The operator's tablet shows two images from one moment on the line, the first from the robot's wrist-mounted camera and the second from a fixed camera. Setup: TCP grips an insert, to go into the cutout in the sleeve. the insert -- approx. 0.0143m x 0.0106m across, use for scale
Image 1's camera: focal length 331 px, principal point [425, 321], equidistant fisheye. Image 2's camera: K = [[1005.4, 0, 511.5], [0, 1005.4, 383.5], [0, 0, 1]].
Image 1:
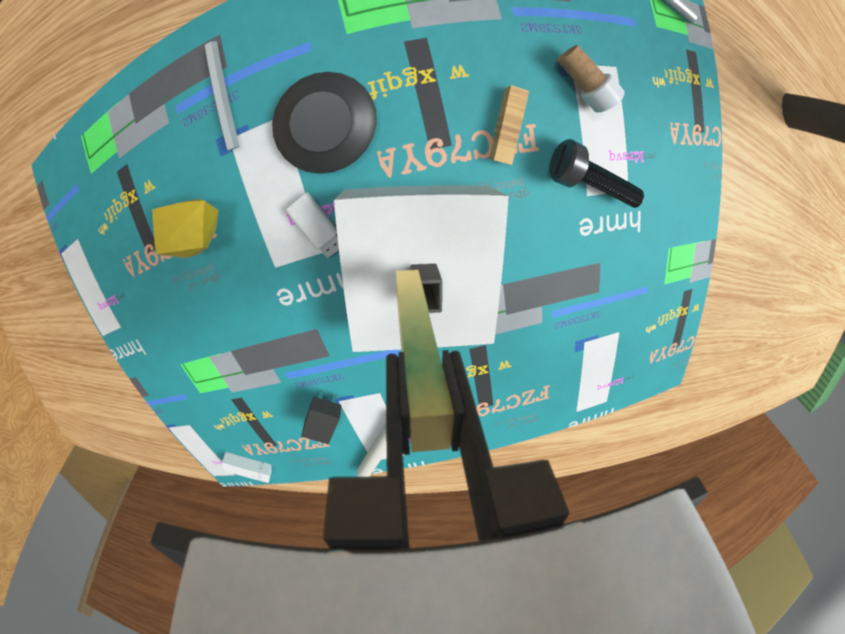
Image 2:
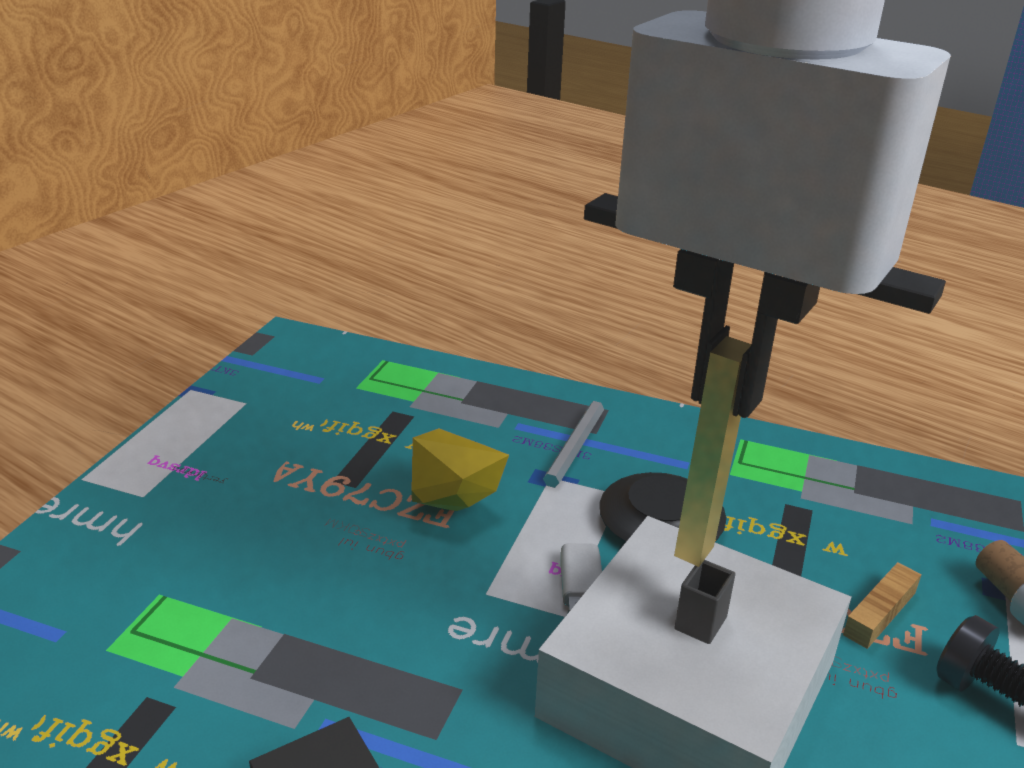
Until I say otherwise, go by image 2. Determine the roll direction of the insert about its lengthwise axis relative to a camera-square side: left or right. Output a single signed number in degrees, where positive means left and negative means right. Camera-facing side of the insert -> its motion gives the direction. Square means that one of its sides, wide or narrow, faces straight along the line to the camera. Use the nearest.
17.4
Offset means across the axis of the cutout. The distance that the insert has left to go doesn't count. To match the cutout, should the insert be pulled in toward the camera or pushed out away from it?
Pulled in
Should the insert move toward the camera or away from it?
toward
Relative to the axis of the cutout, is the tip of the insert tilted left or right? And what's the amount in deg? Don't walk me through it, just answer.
1.1° left
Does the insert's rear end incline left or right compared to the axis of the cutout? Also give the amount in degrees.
1.1° right
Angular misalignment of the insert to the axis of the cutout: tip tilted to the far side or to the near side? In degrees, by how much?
0.2° to the far side
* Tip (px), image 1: [407, 284]
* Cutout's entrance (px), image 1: [427, 297]
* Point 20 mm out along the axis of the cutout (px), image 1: [432, 317]
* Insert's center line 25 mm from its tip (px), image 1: [411, 308]
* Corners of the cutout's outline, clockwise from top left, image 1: [416, 284], [439, 283], [438, 310], [416, 311]
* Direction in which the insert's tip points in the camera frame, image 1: [-0.11, -0.51, 0.85]
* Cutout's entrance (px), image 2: [708, 578]
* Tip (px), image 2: [694, 551]
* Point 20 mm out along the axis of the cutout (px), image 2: [716, 537]
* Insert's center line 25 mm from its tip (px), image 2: [703, 501]
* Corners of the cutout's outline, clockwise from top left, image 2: [702, 561], [730, 572], [715, 595], [687, 583]
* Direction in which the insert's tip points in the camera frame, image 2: [-0.05, 0.84, 0.54]
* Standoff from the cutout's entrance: 2.0 mm
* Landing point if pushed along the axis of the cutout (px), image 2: [693, 555]
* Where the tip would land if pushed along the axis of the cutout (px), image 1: [407, 282]
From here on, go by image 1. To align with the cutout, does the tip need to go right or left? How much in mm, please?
8.9 mm right
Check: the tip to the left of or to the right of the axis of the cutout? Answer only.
Left
